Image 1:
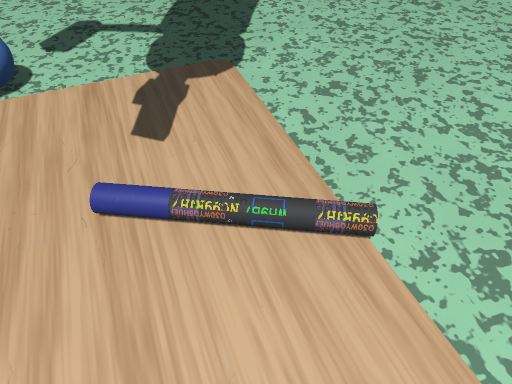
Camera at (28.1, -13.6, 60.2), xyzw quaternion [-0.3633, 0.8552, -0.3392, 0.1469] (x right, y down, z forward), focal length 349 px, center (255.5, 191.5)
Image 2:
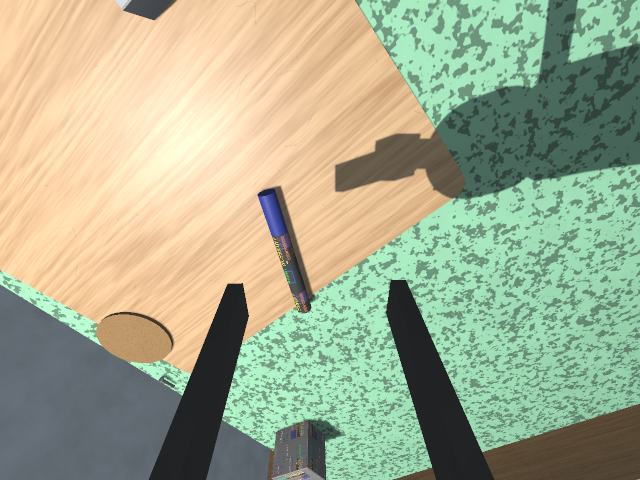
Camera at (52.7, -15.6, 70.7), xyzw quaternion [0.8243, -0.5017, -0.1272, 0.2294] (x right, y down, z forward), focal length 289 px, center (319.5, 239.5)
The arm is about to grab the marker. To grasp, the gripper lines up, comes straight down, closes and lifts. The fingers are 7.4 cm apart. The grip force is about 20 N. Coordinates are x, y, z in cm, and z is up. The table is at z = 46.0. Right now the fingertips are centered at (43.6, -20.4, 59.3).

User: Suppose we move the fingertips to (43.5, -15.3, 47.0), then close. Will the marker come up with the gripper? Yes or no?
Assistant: No
